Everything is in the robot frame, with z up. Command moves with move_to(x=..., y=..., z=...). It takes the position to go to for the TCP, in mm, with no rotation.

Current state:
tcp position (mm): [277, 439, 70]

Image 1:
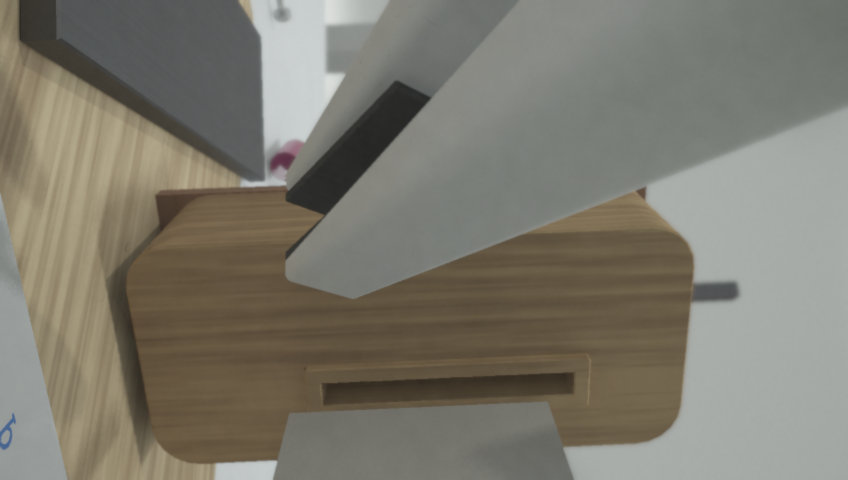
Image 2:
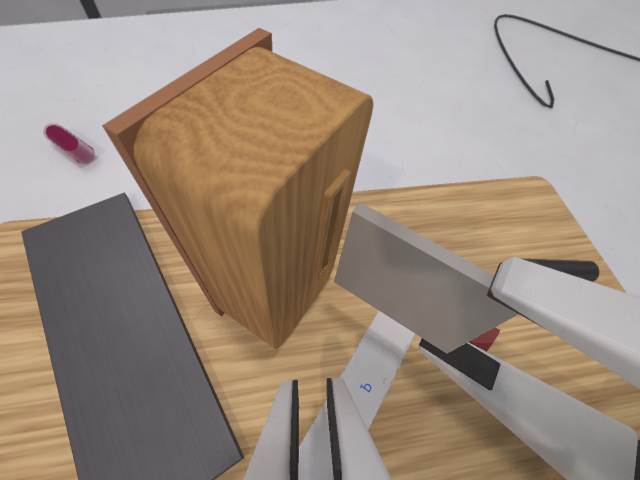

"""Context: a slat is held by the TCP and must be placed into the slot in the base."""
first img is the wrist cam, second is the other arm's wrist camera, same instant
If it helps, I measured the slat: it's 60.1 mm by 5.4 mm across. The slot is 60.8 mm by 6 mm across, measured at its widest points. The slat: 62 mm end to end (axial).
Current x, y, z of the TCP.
[277, 439, 70]
